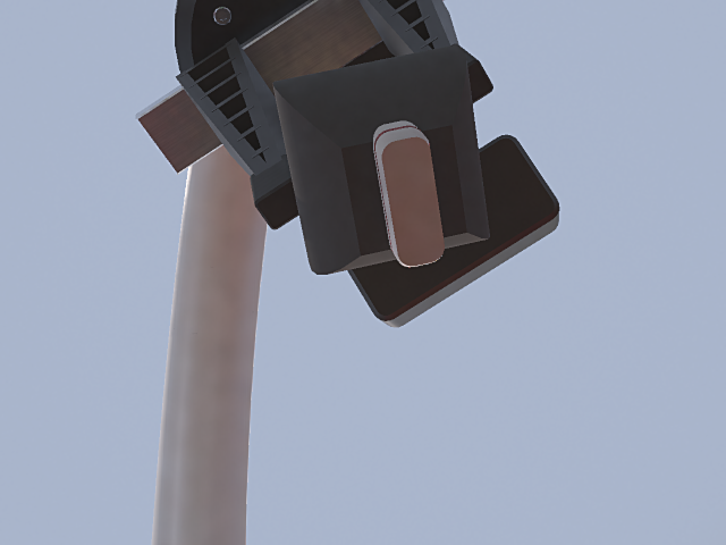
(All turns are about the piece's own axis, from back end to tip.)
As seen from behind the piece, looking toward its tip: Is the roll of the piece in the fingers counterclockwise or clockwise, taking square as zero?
Counterclockwise

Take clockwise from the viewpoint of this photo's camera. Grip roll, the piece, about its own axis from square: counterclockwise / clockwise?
Clockwise

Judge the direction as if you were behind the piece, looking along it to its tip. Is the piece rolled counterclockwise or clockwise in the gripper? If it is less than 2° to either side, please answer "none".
Counterclockwise

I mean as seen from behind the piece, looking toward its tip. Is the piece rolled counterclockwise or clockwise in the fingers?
Counterclockwise
